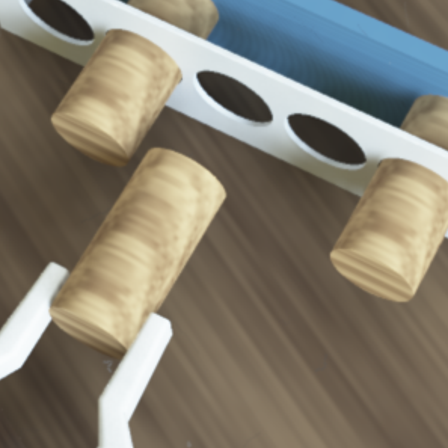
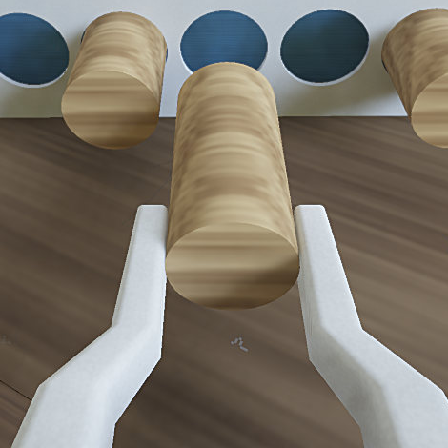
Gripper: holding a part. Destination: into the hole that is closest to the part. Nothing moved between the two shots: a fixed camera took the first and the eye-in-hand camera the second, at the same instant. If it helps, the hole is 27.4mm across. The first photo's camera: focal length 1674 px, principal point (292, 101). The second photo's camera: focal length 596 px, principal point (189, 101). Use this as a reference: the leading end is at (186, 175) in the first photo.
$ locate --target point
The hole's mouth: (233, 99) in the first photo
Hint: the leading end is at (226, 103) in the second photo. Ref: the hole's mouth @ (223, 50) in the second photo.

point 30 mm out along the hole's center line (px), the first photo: (184, 179)
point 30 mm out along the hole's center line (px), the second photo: (225, 107)
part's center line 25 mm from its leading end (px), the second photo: (228, 165)
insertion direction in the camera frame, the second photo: [0.03, -0.58, 0.81]
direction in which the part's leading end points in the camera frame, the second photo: [0.03, -0.58, 0.81]
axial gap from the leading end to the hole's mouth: 29 mm
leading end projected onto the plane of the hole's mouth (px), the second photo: (223, 49)
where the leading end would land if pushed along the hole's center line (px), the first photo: (233, 98)
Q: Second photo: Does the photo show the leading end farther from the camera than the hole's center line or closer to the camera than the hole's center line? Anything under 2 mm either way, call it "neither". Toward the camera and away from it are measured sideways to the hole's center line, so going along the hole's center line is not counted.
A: neither
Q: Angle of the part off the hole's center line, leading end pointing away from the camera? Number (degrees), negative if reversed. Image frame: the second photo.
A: 0
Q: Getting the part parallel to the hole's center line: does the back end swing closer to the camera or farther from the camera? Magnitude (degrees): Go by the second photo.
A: 0°
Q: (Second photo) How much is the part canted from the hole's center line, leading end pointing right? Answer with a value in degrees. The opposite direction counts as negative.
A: 0
